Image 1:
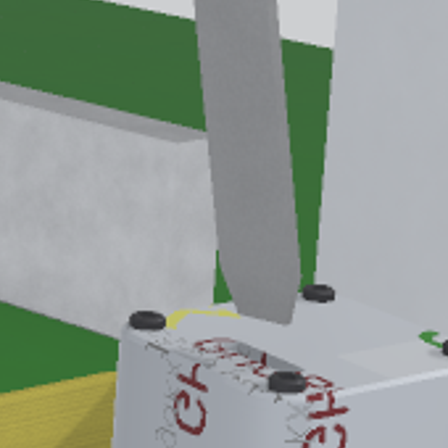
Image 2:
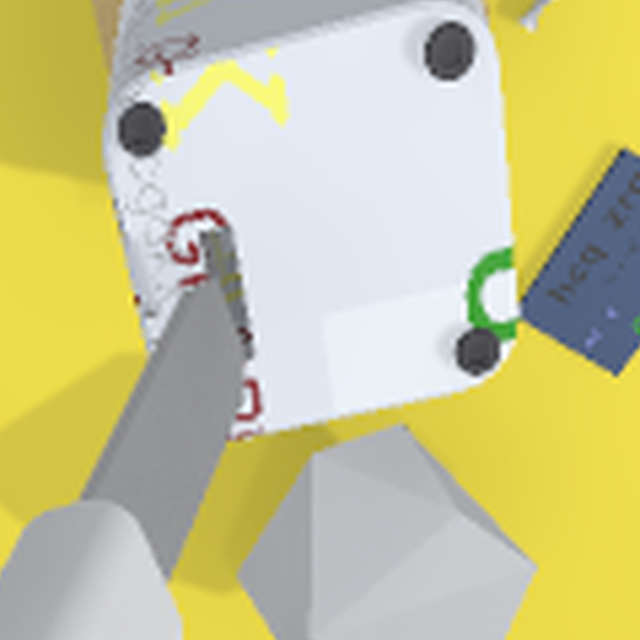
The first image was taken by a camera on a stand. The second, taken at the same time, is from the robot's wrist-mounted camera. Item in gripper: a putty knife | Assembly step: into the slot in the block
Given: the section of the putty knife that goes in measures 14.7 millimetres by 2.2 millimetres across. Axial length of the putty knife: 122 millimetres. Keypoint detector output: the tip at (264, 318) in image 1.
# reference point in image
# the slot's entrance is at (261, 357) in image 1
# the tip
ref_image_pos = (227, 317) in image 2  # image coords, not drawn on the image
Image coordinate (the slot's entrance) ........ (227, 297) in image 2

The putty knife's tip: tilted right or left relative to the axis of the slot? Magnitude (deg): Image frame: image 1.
right, 9.1°
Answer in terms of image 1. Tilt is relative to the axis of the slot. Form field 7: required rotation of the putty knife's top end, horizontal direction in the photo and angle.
Right, 9.1°
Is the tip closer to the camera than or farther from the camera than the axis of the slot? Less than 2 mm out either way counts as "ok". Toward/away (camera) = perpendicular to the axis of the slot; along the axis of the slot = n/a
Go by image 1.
ok
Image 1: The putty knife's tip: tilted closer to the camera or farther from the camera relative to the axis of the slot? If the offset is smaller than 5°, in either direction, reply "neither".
farther
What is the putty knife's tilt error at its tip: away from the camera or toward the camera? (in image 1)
The tip is off by 6.7° away from the camera.
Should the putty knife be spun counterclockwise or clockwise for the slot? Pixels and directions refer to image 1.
Clockwise
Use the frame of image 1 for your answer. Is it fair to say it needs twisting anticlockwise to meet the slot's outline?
No
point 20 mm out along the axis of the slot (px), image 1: (271, 232)
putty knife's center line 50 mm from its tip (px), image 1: (235, 10)
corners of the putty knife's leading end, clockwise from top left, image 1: (238, 314), (242, 311), (291, 323), (286, 325)
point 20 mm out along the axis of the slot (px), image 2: (227, 364)
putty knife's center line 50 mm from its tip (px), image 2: (135, 518)
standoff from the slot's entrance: 6.2 mm
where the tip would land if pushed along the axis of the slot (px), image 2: (227, 297)
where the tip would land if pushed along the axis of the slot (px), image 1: (261, 357)
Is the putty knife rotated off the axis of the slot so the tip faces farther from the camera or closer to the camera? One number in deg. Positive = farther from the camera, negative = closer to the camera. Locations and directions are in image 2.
-1.3
